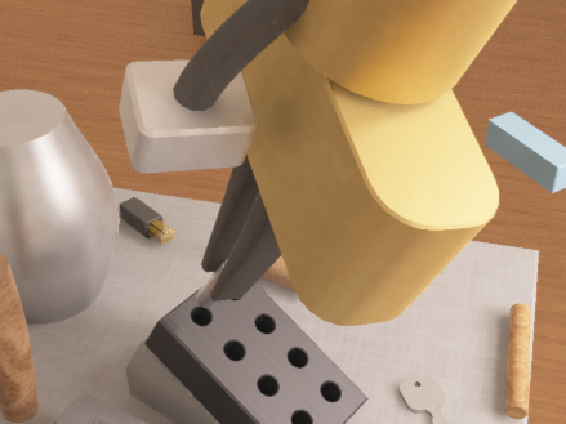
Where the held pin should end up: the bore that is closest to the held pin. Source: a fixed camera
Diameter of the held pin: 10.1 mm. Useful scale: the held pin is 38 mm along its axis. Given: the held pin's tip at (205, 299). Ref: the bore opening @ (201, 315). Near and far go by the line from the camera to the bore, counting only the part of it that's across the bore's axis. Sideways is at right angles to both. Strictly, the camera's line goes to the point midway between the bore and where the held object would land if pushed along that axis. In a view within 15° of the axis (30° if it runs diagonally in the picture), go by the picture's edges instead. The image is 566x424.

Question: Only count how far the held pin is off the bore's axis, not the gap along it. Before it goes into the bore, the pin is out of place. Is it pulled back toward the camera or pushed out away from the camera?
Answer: Pulled back
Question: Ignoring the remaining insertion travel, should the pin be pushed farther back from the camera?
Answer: Yes.
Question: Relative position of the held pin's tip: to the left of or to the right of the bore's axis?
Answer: left
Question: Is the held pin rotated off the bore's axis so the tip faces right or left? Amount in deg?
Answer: left, 4°
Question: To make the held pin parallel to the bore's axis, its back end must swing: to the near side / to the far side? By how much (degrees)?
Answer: Can't tell exactly from this view: probably between 19° to the near side and 10° to the far side. I'd look again from closer, or from another side.
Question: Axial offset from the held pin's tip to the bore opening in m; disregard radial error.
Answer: 0.0184 m
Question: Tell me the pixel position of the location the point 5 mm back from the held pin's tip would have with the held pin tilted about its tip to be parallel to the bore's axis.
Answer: (208, 294)
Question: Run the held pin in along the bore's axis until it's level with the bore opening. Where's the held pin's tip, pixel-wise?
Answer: (194, 316)
